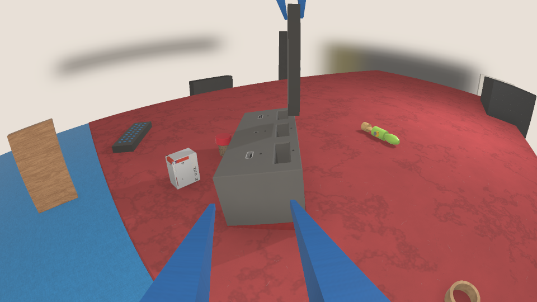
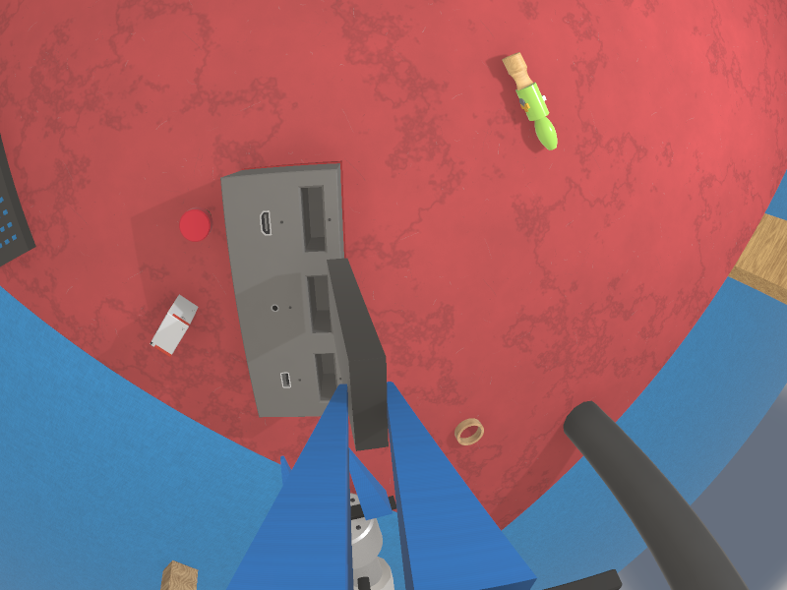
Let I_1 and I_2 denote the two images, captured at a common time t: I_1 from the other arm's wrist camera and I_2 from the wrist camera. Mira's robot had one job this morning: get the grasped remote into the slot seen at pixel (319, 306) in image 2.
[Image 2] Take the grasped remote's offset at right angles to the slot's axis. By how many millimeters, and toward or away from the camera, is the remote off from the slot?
20.4 mm toward the camera.
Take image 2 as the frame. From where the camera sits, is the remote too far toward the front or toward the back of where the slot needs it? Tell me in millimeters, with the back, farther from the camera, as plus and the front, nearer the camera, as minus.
-20.4 mm
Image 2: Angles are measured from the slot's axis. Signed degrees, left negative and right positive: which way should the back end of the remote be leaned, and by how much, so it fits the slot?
-7°
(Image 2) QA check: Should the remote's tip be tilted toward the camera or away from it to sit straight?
The tip should be tilted 2° toward the camera.
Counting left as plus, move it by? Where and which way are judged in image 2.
11.6 mm
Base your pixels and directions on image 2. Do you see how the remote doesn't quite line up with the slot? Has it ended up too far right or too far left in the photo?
It's ended up too far right.
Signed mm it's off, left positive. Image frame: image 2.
-11.6 mm
